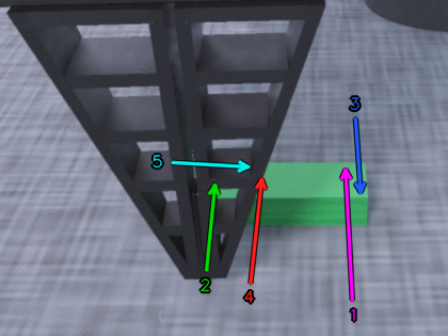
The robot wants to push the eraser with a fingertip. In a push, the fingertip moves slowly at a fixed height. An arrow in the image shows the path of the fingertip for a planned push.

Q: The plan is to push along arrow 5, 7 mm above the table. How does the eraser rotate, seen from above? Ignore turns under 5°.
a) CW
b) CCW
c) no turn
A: c
